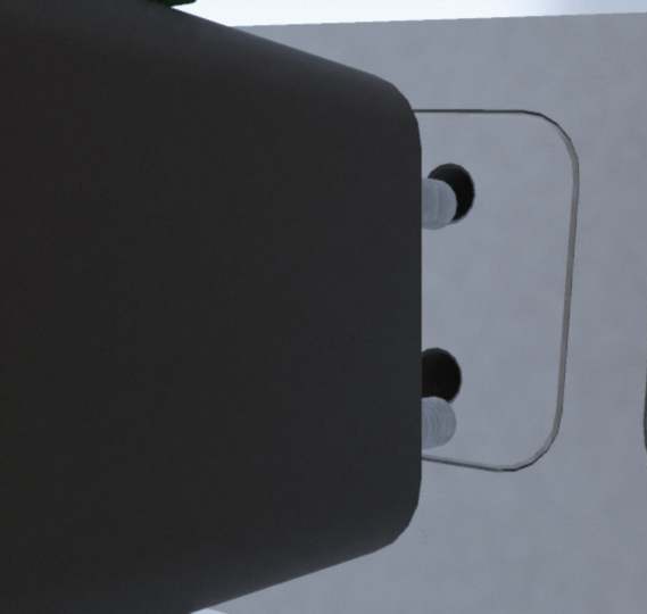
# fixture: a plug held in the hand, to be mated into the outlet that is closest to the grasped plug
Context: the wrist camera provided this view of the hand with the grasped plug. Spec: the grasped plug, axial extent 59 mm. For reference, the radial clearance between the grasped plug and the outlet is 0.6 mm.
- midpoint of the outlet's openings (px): (441, 286)
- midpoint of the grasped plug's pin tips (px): (437, 313)
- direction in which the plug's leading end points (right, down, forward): [0.43, 0.00, 0.90]

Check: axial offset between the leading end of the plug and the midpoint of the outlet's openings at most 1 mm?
no
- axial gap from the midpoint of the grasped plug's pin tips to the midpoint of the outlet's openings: 0.0150 m
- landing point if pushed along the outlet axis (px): (514, 313)
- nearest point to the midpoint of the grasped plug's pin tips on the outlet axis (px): (357, 282)
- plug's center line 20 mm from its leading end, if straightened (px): (295, 313)

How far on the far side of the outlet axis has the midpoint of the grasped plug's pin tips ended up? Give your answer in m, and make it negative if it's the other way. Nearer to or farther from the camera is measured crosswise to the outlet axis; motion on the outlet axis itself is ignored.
-0.0085

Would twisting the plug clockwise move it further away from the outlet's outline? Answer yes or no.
No
